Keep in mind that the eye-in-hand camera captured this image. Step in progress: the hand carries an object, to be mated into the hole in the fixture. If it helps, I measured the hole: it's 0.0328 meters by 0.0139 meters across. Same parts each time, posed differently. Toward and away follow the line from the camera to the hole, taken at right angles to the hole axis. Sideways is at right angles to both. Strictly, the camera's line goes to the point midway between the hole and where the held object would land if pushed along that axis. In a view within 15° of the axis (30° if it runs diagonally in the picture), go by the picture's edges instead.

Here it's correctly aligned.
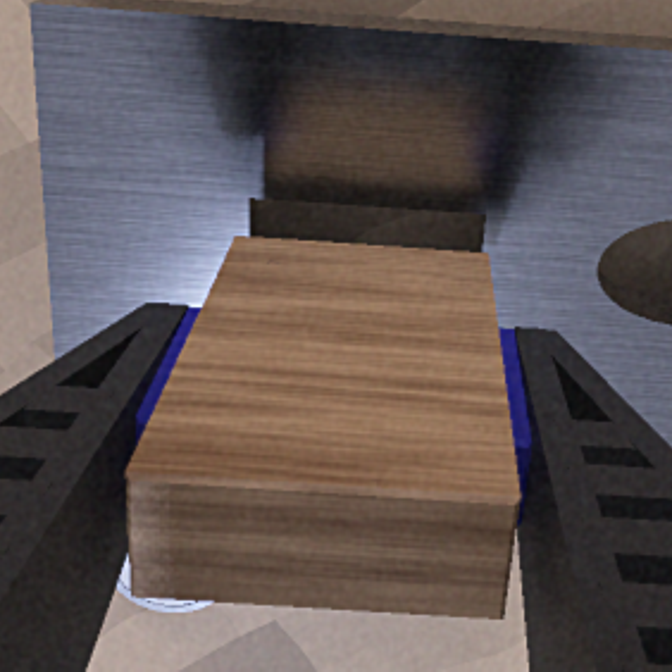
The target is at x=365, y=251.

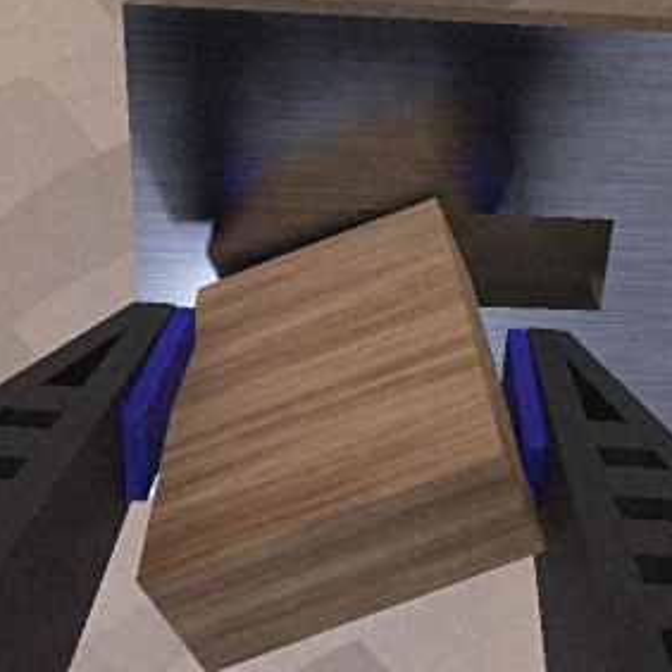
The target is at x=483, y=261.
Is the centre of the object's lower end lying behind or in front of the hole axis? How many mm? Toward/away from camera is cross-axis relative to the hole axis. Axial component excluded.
1.0 mm behind

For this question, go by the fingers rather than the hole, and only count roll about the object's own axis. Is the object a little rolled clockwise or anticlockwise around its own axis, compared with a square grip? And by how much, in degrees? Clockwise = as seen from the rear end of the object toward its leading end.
24 deg anticlockwise

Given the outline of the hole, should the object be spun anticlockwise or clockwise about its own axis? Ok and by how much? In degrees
24 deg clockwise

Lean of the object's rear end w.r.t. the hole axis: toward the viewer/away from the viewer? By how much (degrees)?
3 deg away

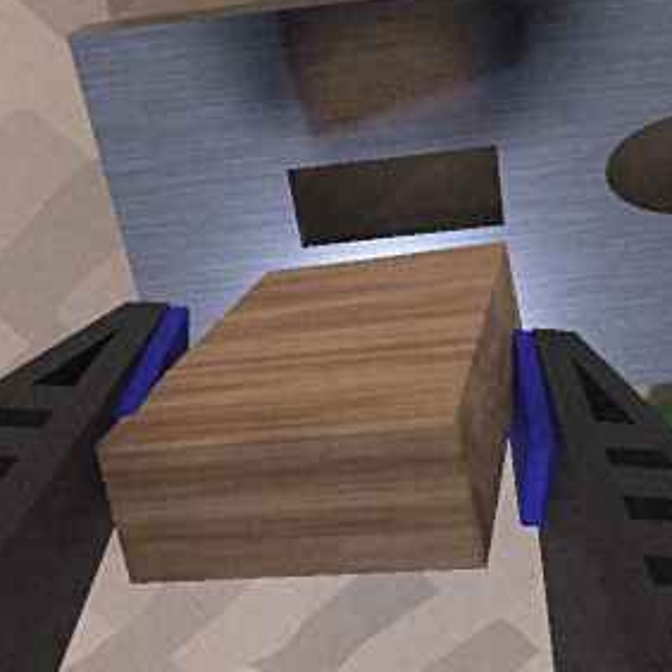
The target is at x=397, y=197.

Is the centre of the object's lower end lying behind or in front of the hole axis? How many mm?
2.5 mm behind

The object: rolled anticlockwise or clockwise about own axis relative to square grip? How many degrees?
16 deg anticlockwise

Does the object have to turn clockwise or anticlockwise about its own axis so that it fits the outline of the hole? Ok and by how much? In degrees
5 deg clockwise

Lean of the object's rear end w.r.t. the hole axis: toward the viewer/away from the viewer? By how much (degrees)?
8 deg toward

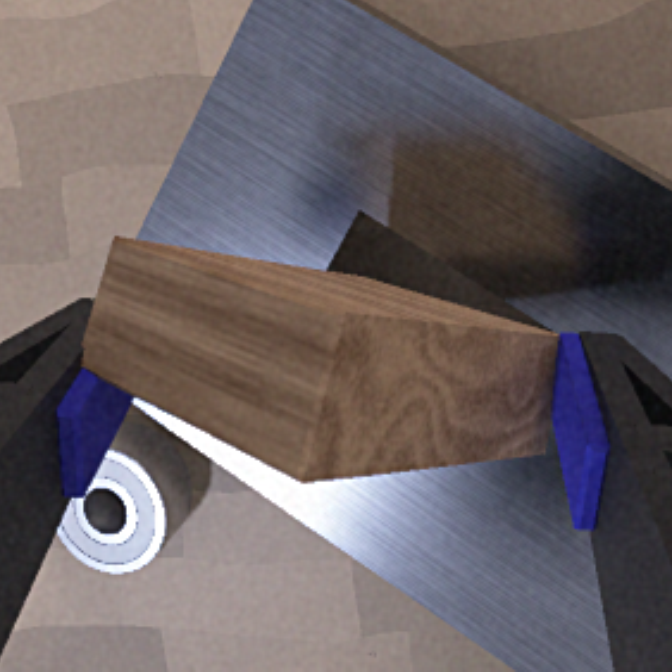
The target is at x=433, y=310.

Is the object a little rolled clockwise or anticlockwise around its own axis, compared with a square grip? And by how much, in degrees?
12 deg clockwise

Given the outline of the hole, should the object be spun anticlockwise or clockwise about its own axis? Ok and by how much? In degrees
23 deg clockwise

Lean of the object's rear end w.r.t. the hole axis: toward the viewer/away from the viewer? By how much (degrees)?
9 deg toward

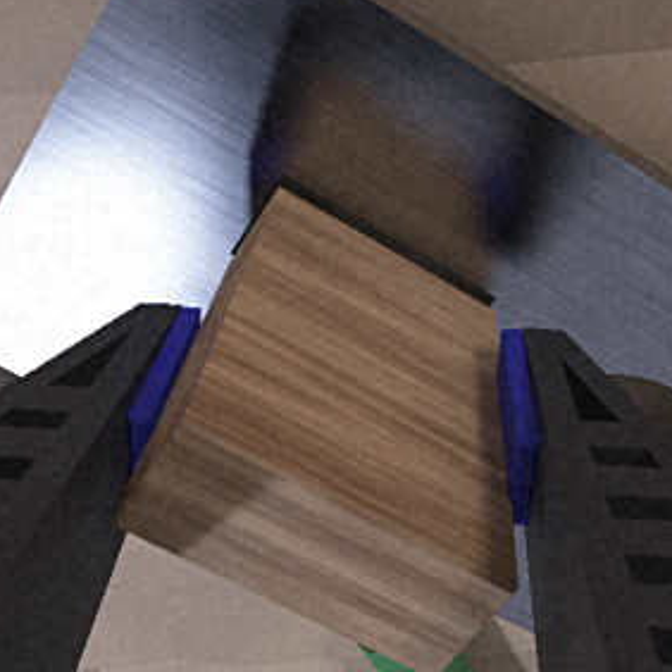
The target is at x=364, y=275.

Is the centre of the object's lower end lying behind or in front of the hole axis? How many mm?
0.0 mm

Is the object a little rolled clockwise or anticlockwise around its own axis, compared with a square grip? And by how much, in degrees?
29 deg clockwise

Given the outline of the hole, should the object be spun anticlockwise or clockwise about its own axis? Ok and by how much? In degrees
0 deg

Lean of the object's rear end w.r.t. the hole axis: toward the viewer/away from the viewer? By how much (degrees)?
0 deg
